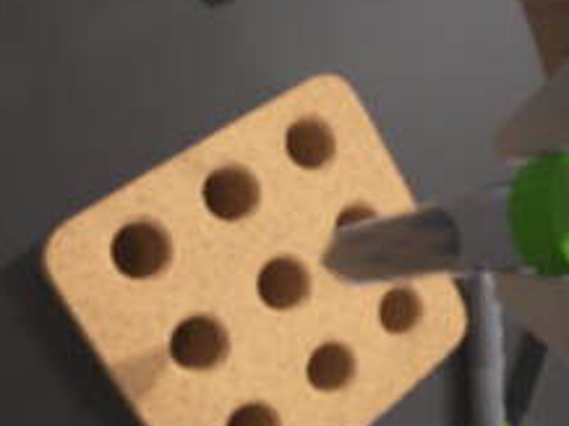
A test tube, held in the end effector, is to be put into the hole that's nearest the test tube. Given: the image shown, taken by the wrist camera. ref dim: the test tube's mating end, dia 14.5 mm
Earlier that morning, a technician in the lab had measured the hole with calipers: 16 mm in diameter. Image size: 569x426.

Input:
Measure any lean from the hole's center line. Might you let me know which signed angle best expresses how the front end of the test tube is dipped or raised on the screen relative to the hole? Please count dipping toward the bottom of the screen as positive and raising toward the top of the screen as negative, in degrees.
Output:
+3.9°
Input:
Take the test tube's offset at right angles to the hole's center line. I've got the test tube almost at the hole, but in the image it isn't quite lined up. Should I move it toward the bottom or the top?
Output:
bottom
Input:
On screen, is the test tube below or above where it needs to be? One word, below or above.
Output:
above
